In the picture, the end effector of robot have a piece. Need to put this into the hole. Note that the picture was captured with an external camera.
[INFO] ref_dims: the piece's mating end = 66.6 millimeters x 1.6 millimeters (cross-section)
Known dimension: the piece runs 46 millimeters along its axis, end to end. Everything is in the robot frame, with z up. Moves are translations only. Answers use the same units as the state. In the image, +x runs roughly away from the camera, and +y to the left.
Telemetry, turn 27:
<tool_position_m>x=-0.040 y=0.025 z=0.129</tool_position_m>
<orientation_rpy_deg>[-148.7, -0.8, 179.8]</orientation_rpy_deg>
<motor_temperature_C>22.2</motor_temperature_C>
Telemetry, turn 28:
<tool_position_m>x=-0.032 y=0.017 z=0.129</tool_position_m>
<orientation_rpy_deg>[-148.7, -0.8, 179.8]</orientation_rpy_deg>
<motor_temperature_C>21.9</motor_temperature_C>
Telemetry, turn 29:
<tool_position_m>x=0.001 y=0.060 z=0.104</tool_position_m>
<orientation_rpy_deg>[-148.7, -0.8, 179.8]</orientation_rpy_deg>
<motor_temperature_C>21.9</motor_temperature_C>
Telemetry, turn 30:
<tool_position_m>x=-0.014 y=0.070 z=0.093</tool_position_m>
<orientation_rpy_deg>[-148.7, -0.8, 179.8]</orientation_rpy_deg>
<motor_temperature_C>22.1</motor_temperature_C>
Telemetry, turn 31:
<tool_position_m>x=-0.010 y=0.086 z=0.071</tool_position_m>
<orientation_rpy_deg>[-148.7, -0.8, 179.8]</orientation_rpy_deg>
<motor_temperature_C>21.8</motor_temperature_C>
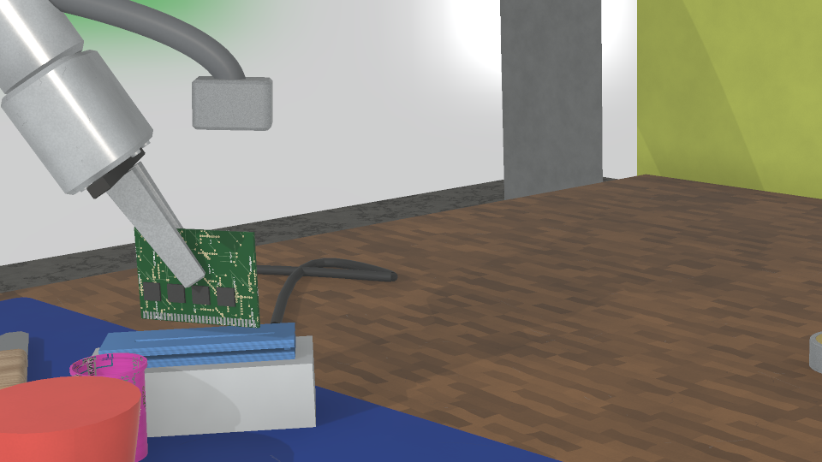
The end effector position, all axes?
x=-0.010 y=0.086 z=0.071

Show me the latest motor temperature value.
21.8 C
